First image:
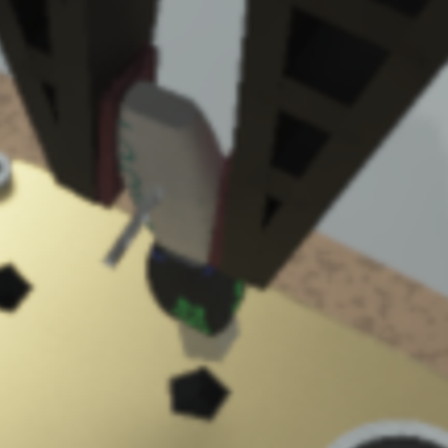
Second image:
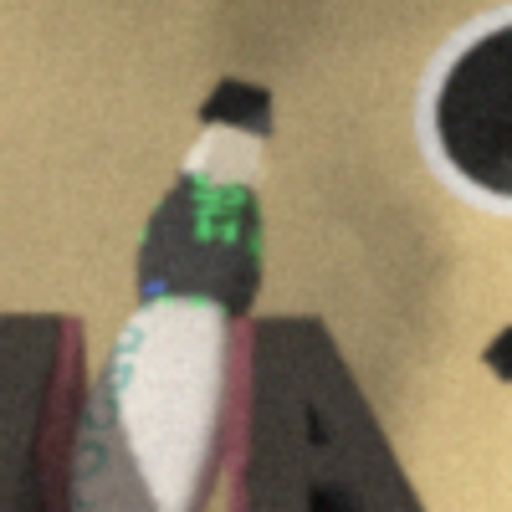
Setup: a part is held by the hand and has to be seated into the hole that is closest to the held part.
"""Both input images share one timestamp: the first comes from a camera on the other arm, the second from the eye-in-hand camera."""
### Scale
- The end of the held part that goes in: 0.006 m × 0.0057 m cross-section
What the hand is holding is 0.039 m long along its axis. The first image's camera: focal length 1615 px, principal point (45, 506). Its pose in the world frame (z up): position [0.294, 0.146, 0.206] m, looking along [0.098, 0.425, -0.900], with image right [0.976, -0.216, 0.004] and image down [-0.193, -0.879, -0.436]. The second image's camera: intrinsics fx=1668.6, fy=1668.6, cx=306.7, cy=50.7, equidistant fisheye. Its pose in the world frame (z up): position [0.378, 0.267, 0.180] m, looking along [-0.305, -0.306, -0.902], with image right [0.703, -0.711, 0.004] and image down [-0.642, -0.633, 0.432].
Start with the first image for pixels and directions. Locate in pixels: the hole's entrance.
(197, 394)
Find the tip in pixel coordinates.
(208, 339)
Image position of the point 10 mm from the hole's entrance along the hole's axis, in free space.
(206, 344)
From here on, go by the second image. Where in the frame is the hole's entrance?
(238, 113)
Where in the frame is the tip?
(230, 154)
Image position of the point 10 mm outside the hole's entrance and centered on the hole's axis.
(234, 173)
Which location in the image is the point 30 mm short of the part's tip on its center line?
(153, 438)
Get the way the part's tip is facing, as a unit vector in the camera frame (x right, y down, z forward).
[0.13, -0.56, 0.82]
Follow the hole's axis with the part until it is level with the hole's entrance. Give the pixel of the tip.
(234, 100)
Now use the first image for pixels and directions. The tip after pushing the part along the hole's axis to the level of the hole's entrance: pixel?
(200, 384)
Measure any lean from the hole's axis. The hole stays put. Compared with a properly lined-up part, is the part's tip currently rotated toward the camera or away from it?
The tip is rotated 5° away from the camera.
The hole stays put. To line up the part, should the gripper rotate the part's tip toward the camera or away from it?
Rotate the tip 5° toward the camera.
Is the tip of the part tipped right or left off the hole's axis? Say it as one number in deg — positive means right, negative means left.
10
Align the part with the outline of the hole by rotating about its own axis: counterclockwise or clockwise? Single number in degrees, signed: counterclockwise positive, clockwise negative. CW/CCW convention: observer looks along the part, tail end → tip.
0
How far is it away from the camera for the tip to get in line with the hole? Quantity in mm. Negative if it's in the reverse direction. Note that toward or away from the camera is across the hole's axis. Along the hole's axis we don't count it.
-1.2
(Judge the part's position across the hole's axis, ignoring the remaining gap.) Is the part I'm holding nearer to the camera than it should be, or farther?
It's farther than it should be.
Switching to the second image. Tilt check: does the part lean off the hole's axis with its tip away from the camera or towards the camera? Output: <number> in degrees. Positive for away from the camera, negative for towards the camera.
-9
